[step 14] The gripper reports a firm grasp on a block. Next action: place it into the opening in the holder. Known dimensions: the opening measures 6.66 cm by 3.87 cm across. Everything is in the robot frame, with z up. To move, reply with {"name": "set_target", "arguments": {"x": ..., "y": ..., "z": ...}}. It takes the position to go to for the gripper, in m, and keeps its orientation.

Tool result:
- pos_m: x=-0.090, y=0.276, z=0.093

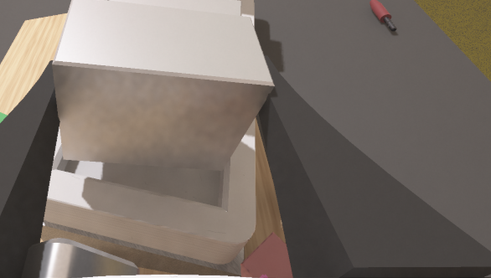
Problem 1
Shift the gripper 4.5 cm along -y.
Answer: {"name": "set_target", "arguments": {"x": -0.090, "y": 0.231, "z": 0.093}}
